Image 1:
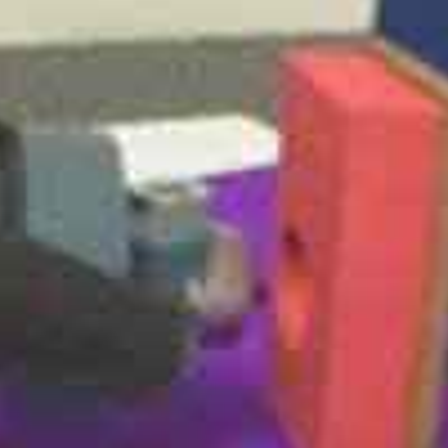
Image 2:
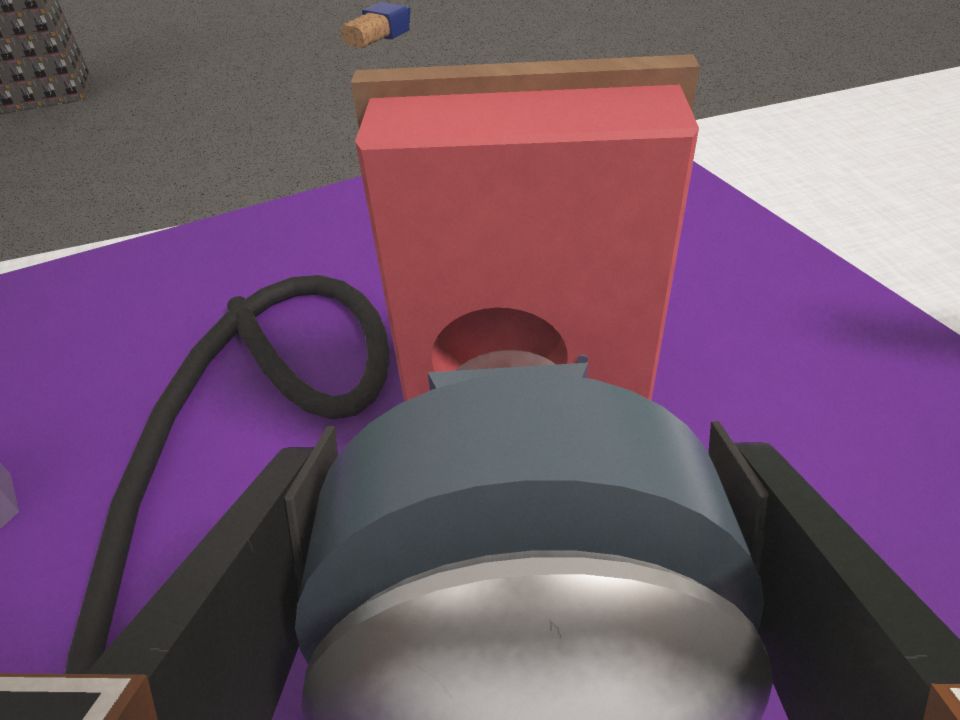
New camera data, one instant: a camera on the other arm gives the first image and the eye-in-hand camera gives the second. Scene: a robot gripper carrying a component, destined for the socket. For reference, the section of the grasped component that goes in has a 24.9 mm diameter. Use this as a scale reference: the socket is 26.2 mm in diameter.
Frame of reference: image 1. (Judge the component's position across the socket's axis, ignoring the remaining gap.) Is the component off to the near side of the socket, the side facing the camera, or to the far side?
near

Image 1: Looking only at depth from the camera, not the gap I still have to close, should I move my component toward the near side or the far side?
Toward the far side.

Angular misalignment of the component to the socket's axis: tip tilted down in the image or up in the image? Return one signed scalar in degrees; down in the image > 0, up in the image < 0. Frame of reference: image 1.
4

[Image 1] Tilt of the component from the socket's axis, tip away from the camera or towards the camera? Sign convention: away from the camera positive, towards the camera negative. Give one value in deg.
6

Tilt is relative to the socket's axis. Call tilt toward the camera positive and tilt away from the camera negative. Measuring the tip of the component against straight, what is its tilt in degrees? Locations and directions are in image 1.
-6°
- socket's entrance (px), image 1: (291, 288)
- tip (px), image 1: (235, 286)
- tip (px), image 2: (506, 402)
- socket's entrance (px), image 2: (499, 360)
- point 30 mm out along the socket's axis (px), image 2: (498, 488)
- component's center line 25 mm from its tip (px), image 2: (516, 512)
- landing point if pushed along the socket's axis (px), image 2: (506, 354)
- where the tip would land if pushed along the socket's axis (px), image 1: (293, 284)

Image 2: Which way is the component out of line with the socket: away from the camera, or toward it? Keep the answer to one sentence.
It is out of line toward the camera.

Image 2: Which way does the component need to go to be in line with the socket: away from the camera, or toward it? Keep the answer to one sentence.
It needs to go away from the camera.
